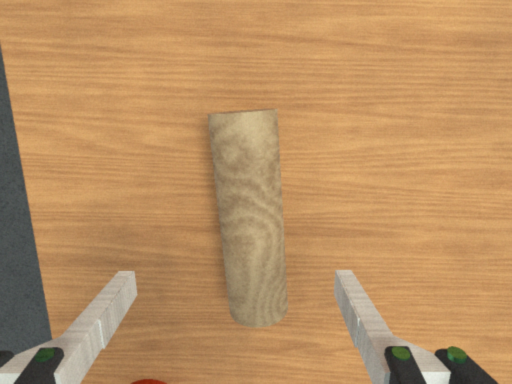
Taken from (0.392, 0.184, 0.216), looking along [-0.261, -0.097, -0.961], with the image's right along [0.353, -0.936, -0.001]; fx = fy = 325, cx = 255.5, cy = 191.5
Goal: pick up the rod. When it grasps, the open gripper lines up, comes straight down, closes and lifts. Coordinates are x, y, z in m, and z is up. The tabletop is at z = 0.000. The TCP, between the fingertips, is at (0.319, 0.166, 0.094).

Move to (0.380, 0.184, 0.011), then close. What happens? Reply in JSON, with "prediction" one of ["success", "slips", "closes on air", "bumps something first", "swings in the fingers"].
{"prediction": "success"}
